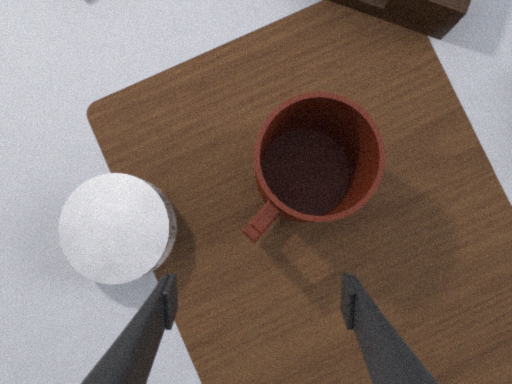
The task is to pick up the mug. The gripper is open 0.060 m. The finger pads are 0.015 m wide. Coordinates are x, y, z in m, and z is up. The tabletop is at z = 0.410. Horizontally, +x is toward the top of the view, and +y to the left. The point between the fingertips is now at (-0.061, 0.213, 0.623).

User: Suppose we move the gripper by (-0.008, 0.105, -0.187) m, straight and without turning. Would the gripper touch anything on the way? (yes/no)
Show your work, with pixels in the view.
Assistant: Path of the gripper's tip: (259, 290) to (124, 265)
Height above the table: 0.213 m to 0.026 m
After 0.203 m, a finger hits the can at (87, 274).
Answer: yes

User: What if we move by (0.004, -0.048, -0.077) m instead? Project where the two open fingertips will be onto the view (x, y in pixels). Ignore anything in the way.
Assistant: (291, 262) and (403, 262)

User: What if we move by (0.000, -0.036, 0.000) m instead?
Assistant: (274, 290) and (438, 290)

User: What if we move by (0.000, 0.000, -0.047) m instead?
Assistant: (195, 276) and (322, 275)

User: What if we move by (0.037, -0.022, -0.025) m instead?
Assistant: (241, 194) and (381, 194)

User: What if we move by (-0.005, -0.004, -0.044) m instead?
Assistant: (202, 287) and (331, 287)

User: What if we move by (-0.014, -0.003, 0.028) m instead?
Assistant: (171, 350) and (369, 350)

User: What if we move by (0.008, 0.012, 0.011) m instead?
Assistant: (137, 273) and (312, 273)

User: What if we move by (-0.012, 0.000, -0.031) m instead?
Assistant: (190, 308) and (328, 307)
